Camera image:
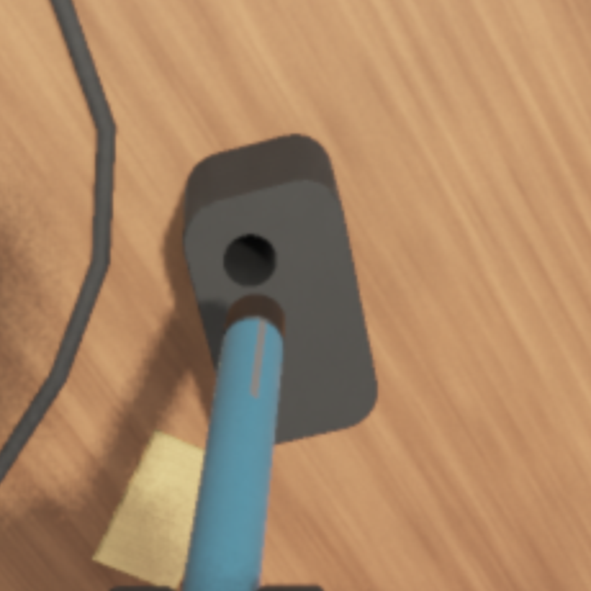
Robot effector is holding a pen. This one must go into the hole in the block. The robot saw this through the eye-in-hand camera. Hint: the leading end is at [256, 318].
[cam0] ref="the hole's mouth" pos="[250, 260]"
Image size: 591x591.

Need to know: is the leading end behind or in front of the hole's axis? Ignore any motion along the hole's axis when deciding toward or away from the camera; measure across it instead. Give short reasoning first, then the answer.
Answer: Leading end at [256, 318], hole at [250, 260]
Gap along the axis ≈ 37.0 mm
Pushed straight in, it lands at [250, 233]
Its miss has a component of 27.5 px toward the viewer
Scale that way ≈ 6.28 px/mm
Offset = 27.5 / 6.28 = 4.4 mm
Answer: In front
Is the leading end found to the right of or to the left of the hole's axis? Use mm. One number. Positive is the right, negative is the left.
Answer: 0.3
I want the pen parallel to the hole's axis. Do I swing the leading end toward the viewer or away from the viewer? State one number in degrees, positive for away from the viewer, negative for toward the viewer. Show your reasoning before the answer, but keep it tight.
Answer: If it were straight, the pen would be seen about 21° from end-on
It's seen about 26° from end-on
Its back end leans 26 - 21 = 5° away from the viewer, so its leading end points toward the viewer
Answer: 5
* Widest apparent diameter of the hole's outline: 54 px
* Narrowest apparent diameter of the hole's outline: 52 px
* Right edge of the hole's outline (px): [276, 258]
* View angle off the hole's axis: 19 degrees
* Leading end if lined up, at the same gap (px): [256, 349]
